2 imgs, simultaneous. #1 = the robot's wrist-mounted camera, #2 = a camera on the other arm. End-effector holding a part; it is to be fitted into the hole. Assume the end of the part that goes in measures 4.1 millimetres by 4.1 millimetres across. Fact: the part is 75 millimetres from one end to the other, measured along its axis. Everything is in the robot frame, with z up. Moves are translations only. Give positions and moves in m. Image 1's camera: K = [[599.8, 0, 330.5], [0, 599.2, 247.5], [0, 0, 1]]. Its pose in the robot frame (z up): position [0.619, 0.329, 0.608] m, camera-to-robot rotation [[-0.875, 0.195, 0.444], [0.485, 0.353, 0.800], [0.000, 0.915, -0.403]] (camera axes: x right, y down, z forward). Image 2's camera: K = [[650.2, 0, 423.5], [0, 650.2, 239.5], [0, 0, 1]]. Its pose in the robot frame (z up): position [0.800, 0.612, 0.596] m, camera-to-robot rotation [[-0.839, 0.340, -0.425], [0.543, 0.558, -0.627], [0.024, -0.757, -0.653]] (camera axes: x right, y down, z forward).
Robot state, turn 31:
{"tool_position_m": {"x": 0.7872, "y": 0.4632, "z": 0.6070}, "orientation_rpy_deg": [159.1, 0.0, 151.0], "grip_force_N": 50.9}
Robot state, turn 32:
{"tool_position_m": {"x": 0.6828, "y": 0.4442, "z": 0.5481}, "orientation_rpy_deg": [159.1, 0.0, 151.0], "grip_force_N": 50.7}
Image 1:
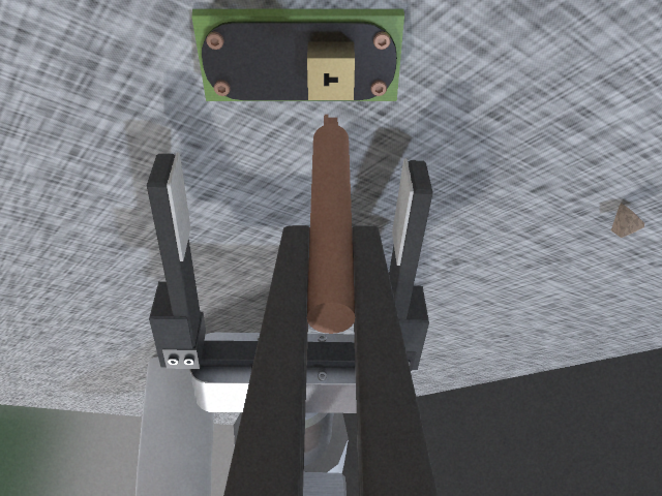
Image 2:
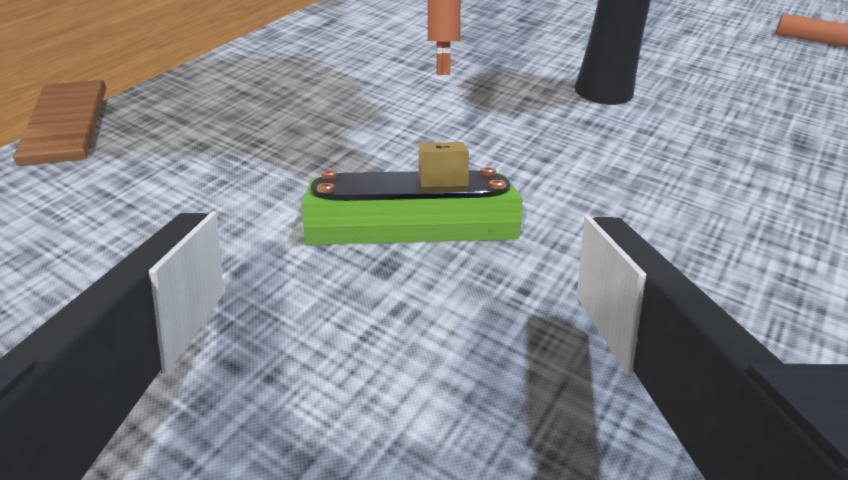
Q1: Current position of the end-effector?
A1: {"x": 0.6828, "y": 0.4442, "z": 0.5481}
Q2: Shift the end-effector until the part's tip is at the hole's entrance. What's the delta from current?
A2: {"x": 0.0040, "y": 0.0072, "z": -0.0214}
